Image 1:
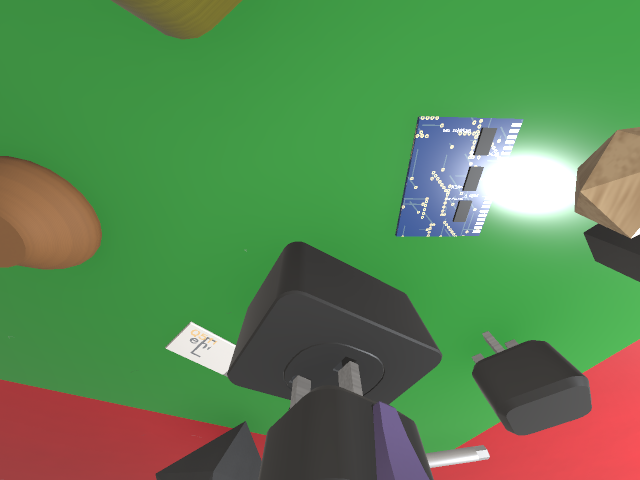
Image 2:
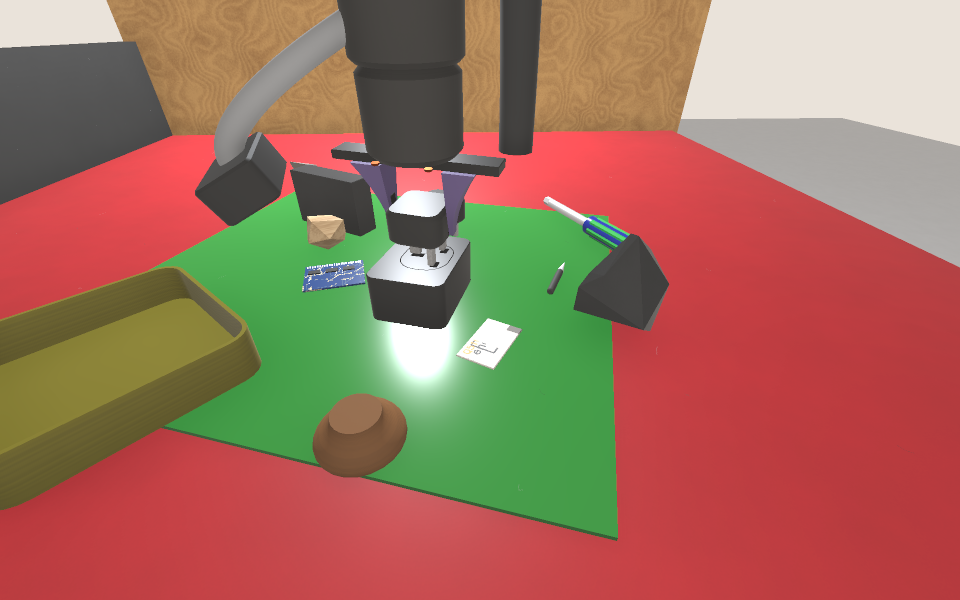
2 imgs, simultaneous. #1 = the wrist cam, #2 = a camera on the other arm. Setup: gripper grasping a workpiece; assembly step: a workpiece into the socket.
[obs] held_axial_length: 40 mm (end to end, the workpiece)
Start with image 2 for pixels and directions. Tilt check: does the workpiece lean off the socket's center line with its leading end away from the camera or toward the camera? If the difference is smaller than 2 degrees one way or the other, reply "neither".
Away

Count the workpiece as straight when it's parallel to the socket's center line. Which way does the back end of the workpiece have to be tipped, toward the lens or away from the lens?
Away from the lens

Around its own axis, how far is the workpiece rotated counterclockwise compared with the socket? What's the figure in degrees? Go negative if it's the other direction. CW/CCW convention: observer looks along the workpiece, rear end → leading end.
-2

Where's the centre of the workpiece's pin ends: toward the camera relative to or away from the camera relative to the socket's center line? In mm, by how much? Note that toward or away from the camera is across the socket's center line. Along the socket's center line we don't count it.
0.7 mm away

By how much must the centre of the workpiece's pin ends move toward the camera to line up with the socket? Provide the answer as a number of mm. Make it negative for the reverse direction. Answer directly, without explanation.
0.7

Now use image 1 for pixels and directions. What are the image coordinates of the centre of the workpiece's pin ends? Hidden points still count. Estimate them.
[336, 376]

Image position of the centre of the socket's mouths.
[334, 375]

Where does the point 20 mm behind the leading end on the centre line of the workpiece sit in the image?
[340, 436]

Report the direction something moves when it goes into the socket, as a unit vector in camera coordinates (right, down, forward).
[-0.06, -0.46, 0.89]

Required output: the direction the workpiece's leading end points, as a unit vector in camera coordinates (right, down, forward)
[0.01, -0.44, 0.90]

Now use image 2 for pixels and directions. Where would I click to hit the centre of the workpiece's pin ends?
[425, 254]

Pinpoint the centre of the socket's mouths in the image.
[427, 255]

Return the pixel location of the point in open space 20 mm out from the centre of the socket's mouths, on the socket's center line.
[425, 230]

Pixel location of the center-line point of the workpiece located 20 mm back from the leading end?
[423, 229]

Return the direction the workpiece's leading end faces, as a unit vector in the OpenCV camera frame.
[0.00, 0.79, 0.62]

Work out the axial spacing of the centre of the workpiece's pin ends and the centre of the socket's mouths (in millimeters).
1.3

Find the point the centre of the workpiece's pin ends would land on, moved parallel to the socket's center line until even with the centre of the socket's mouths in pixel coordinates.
[425, 255]

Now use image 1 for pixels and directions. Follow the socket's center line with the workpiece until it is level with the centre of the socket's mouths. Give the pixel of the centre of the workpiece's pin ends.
[336, 373]

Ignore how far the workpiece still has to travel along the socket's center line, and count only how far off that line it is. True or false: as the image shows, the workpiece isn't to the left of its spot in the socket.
True

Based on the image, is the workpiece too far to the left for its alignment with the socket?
No
